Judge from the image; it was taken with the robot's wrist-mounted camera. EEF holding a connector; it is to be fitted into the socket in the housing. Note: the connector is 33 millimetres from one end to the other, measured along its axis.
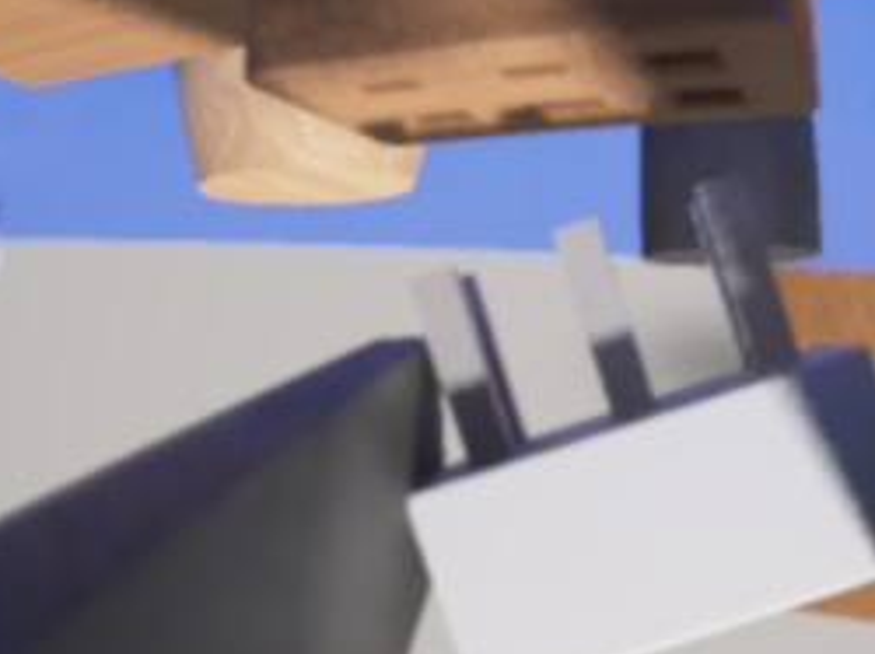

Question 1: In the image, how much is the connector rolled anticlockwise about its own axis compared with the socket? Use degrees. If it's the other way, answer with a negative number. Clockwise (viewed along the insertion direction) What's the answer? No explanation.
-11
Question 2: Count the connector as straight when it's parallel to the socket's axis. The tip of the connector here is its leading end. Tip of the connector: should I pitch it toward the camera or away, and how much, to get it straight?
Away, 2°
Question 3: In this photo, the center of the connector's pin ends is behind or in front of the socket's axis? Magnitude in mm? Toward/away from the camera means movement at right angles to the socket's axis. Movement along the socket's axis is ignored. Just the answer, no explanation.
4.1 mm behind
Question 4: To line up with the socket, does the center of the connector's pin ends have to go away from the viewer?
No
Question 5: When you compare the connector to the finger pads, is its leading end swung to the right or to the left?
Left
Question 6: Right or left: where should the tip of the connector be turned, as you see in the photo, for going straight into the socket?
right
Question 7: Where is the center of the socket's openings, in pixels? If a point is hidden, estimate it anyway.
x=551, y=94
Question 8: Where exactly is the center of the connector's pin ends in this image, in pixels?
x=578, y=232
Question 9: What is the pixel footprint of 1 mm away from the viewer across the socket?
2.9
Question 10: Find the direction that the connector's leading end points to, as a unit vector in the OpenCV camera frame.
[-0.31, -0.95, -0.06]
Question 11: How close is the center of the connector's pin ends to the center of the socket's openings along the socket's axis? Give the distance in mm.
11.1 mm
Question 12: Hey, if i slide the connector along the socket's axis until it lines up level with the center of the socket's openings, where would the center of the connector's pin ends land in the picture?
x=575, y=104
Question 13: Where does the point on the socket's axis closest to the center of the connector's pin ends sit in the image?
x=554, y=226
